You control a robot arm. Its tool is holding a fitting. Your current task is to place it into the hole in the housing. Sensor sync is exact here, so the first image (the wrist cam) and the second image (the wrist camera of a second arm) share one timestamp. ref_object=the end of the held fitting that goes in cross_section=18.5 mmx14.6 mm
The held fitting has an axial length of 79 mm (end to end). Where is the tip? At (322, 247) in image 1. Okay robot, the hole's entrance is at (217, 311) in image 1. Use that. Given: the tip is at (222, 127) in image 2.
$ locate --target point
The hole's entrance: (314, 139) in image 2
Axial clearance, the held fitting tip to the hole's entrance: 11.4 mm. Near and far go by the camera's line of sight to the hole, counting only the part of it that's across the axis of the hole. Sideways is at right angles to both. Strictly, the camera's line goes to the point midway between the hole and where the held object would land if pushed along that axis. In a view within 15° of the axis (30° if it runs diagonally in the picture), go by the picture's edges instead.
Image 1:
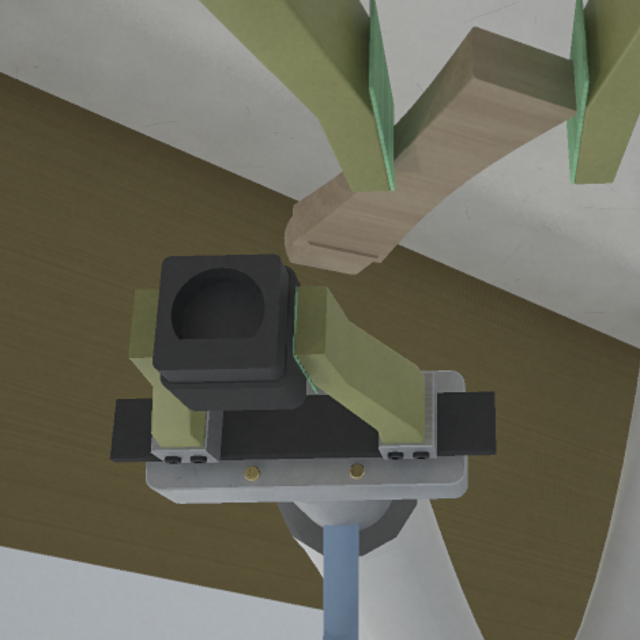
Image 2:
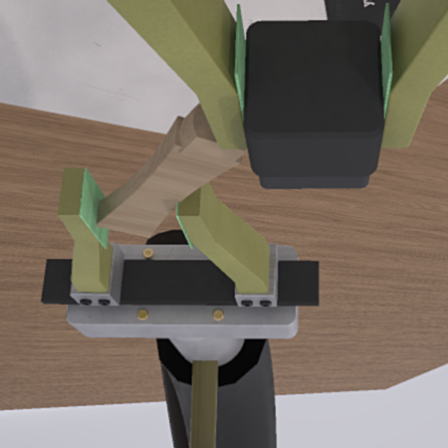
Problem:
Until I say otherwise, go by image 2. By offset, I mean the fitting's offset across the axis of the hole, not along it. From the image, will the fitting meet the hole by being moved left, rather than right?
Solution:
No
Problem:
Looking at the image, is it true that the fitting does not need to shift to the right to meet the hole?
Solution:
No
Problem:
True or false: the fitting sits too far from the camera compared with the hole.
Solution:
True
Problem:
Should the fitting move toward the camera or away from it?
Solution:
toward
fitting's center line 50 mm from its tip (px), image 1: (437, 149)
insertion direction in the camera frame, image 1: [0.02, 0.34, 0.94]
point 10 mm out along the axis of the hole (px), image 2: (314, 157)
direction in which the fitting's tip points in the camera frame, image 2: [0.54, -0.30, -0.78]
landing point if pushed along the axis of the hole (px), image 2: (217, 106)
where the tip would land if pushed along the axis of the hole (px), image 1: (330, 267)
